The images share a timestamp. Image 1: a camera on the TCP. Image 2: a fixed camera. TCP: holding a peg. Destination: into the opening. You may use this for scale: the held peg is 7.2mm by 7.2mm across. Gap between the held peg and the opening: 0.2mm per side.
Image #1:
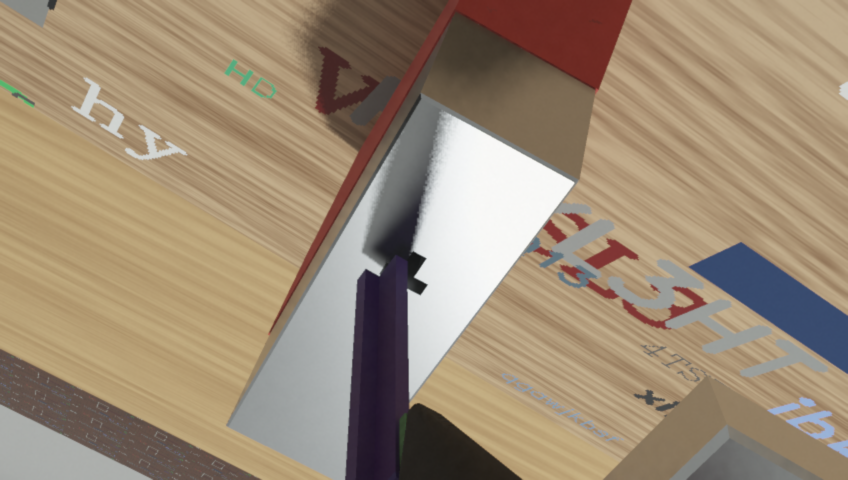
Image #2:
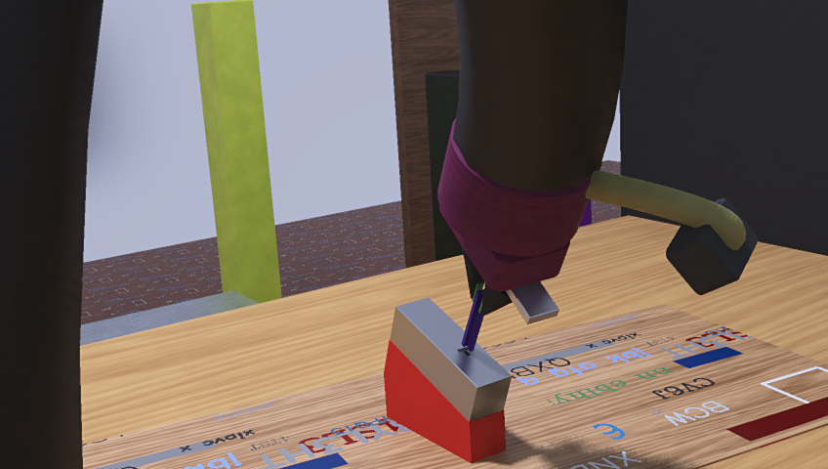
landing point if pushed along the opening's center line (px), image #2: (468, 350)

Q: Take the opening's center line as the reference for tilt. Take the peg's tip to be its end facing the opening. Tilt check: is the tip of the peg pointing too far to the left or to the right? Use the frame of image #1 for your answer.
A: left

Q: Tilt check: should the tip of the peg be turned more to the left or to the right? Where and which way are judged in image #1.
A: right

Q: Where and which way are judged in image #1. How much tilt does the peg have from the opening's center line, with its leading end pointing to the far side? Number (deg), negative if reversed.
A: 11
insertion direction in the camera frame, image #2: [-0.15, 0.85, 0.51]
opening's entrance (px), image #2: (465, 351)
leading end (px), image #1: (388, 273)
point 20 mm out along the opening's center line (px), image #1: (378, 356)
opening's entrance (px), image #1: (409, 270)
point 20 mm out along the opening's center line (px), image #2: (471, 324)
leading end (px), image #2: (469, 347)
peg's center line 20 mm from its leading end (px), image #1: (387, 348)

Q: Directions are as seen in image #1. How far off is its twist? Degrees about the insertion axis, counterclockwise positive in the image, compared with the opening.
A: -7

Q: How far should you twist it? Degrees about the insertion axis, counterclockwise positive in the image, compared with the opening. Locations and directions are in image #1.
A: +7

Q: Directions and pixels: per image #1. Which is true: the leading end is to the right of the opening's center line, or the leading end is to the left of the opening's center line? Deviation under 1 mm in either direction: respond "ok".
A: left

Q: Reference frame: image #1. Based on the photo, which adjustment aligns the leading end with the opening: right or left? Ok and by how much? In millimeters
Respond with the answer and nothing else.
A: right, 2.9 mm
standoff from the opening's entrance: 2.2 mm
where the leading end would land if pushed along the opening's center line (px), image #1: (392, 264)
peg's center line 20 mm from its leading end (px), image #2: (475, 326)

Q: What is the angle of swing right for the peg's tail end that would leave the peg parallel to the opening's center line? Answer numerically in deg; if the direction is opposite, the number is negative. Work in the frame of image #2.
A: -3
